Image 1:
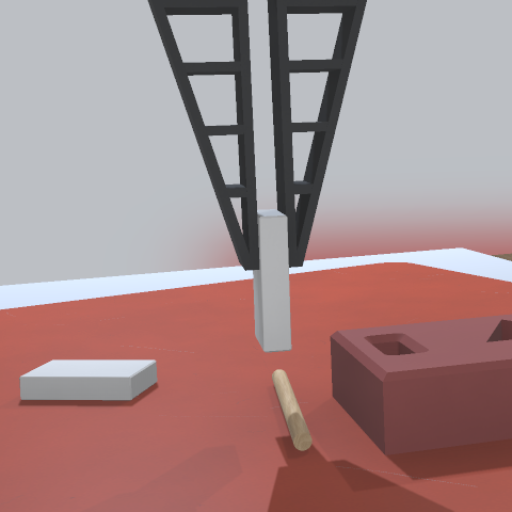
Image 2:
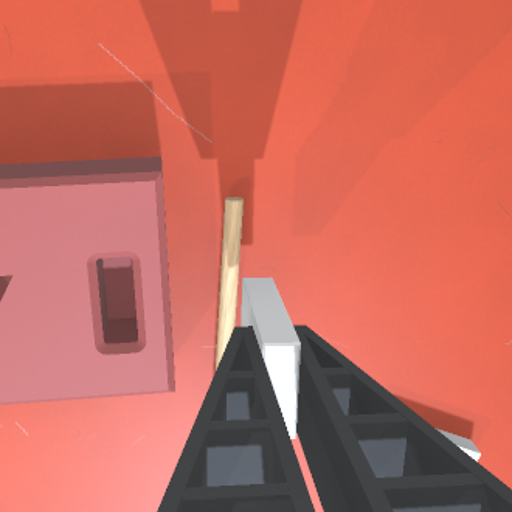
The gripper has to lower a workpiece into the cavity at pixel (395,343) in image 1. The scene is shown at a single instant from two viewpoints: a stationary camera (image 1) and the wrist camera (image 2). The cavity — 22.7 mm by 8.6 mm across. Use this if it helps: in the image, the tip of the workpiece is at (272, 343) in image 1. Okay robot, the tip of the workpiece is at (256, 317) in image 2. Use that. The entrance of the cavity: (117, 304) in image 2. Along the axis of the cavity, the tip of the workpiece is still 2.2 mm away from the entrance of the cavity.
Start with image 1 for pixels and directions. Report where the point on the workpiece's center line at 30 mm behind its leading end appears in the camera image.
(269, 235)
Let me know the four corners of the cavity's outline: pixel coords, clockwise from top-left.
(369, 337), (398, 334), (422, 350), (392, 353)
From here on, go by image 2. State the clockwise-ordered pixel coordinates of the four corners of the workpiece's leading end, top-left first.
(243, 278), (270, 278), (267, 355), (241, 356)
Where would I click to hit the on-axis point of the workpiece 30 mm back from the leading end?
(275, 378)
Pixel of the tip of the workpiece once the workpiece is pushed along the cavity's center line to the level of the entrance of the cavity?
(254, 314)
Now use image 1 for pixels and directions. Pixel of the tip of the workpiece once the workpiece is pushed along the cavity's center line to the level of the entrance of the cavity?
(273, 351)
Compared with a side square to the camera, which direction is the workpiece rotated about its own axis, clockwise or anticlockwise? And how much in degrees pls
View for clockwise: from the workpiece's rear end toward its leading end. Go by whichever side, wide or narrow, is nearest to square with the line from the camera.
Anticlockwise, 7 deg
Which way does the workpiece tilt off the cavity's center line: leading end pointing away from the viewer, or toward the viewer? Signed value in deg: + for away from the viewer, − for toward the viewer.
0
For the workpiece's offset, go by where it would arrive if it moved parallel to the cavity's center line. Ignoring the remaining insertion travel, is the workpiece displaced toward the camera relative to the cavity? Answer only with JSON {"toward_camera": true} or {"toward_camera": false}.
{"toward_camera": true}
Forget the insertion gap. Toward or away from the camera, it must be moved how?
Away from the camera
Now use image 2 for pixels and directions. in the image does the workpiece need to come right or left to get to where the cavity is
left
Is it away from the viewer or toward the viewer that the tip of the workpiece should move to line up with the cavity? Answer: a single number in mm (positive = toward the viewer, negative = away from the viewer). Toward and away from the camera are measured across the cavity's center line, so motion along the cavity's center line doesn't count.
6.7
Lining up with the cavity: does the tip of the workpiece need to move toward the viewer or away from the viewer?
Toward
